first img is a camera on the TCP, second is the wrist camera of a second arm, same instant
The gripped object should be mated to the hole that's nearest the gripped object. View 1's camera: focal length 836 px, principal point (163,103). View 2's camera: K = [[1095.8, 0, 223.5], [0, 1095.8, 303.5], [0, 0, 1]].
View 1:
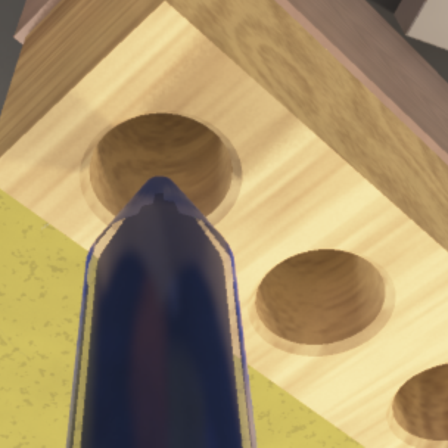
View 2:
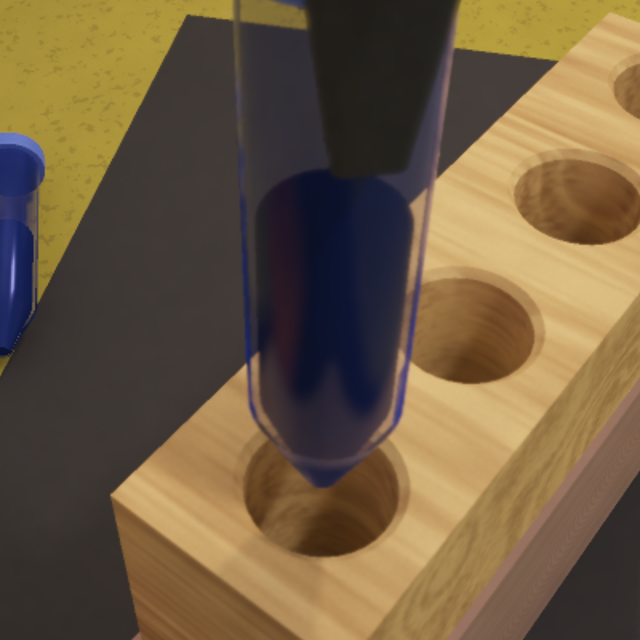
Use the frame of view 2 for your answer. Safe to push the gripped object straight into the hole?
Yes. It's lined up and straight, so push it straight in.
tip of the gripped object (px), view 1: (159,189)
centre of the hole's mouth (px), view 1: (160,179)
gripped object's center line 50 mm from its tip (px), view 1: (160,371)
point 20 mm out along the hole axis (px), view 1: (160,238)
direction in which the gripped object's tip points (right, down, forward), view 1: [-0.01, -0.51, 0.86]
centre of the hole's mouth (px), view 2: (321,482)
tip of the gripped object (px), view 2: (321,473)
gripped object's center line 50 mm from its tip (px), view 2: (330,305)
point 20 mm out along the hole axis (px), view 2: (324,424)
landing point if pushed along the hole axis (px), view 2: (321,483)
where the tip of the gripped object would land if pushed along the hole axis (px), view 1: (159,179)
